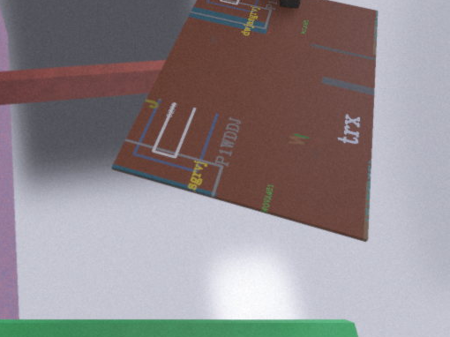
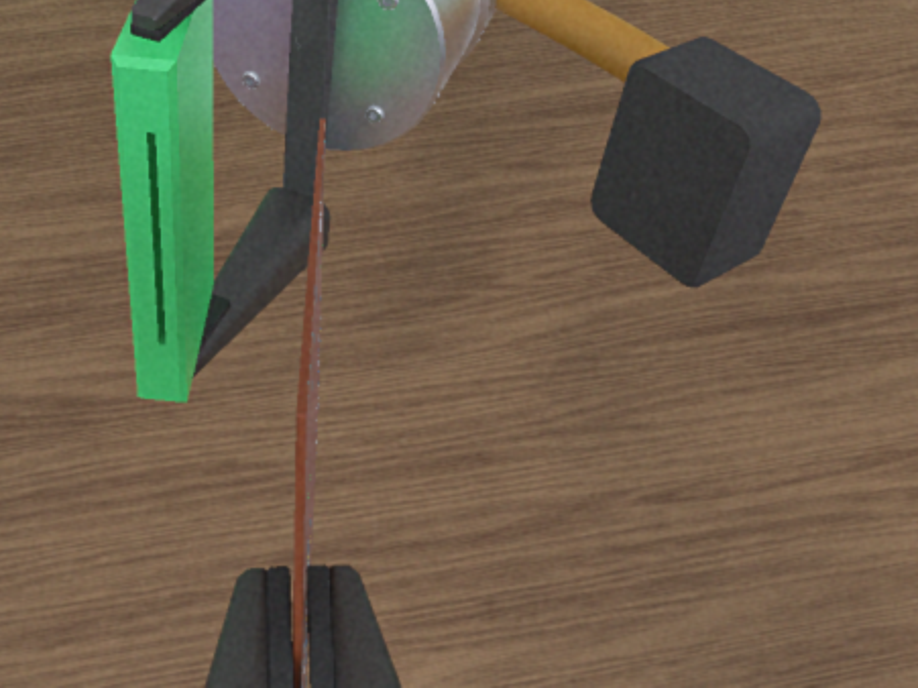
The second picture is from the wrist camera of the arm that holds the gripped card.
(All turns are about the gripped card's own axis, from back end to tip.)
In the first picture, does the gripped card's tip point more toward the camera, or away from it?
toward
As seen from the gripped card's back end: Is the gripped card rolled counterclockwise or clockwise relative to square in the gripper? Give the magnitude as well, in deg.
clockwise, 2°
